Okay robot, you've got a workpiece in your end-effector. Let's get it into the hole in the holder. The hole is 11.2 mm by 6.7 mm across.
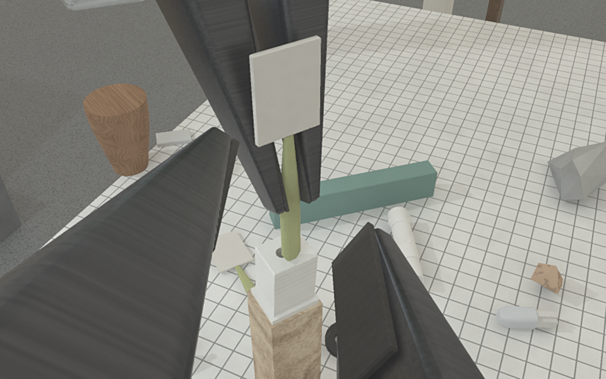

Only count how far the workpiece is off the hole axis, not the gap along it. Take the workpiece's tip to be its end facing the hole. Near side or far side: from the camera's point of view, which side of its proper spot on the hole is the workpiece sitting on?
Near side
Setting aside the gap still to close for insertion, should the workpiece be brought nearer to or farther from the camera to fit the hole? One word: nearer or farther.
farther
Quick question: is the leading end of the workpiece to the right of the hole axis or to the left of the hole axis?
right
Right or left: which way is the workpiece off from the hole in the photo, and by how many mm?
Right, 2.6 mm
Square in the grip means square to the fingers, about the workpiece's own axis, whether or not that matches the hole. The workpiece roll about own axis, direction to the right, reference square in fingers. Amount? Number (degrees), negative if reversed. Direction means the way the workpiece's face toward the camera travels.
+2
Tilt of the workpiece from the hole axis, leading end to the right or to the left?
right
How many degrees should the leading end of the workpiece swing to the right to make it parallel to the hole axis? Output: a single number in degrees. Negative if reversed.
-3
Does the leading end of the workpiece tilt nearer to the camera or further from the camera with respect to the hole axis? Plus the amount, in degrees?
5° nearer
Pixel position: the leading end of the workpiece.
[291, 257]
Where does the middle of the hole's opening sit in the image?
[286, 250]
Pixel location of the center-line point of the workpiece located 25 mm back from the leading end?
[290, 219]
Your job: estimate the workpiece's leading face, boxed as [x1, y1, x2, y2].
[285, 254, 297, 261]
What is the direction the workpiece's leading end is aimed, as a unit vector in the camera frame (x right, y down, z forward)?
[0.01, 0.78, 0.63]
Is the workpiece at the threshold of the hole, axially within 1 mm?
yes
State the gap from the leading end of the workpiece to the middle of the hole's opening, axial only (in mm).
0.3
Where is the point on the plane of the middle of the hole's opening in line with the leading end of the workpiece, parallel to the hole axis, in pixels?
[291, 258]
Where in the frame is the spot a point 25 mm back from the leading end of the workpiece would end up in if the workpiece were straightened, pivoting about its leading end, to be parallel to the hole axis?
[292, 223]
